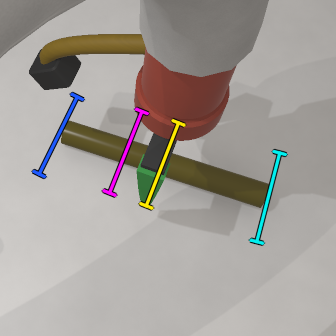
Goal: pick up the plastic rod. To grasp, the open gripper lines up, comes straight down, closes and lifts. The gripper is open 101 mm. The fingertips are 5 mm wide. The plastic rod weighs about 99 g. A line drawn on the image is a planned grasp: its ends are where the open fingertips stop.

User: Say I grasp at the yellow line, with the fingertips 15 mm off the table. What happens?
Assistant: It's held firmly, and lifts cleanly.
